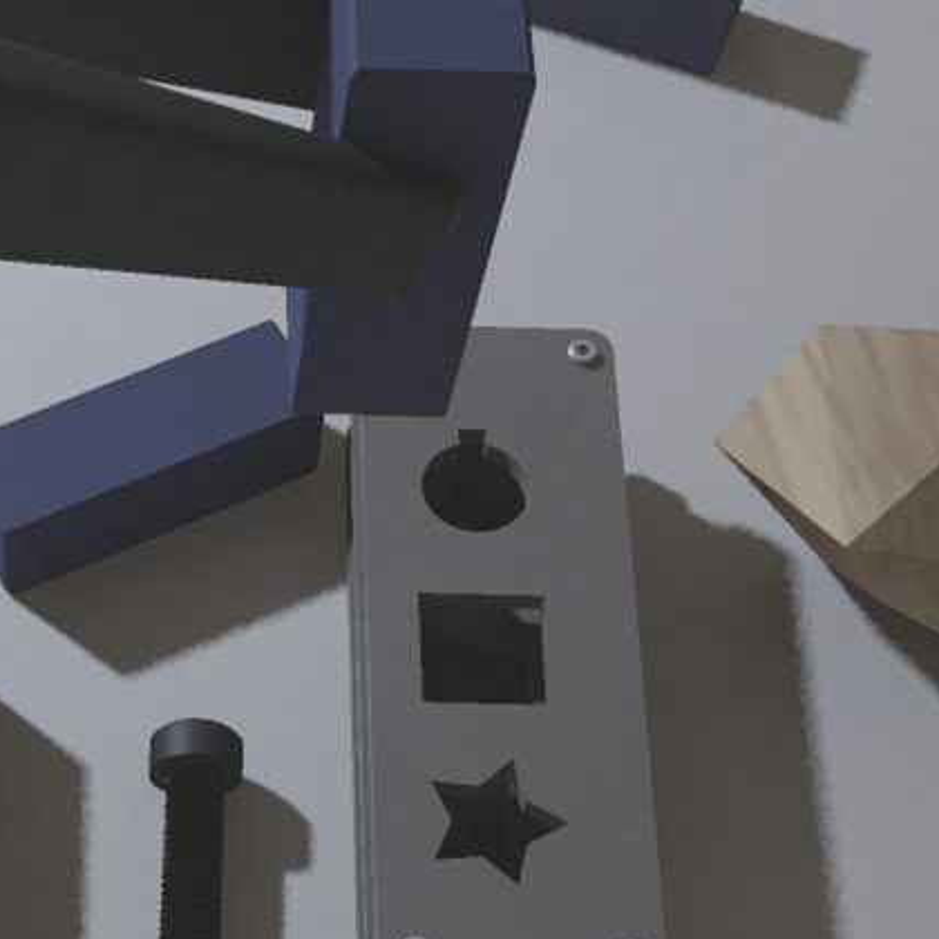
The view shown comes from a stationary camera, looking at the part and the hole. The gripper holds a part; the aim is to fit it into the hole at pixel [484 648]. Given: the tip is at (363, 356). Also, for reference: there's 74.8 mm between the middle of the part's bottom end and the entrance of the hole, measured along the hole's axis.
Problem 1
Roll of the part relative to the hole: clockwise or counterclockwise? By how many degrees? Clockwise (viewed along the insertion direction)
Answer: counterclockwise, 1 degree
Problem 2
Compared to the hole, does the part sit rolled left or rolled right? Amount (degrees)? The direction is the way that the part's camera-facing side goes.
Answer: right, 1 degree
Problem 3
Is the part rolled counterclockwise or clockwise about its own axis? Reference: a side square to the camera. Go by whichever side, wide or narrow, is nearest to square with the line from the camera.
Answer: counterclockwise
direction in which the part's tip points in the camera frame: [-0.04, 0.43, 0.90]
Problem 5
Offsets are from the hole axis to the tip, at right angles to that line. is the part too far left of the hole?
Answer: yes
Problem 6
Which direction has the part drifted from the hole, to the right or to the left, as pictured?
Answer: It has drifted to the left.
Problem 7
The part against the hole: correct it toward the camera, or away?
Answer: away
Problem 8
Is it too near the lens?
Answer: Yes
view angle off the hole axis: 33 degrees
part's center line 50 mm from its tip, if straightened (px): (408, 75)
